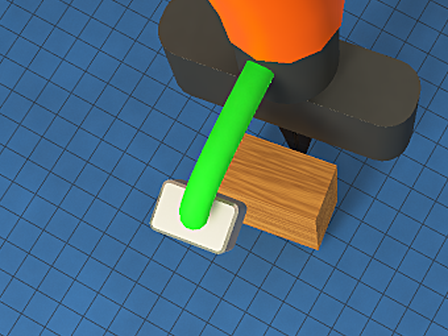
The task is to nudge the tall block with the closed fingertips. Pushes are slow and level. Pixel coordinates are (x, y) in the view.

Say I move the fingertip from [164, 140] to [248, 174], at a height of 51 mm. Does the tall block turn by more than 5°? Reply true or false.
false
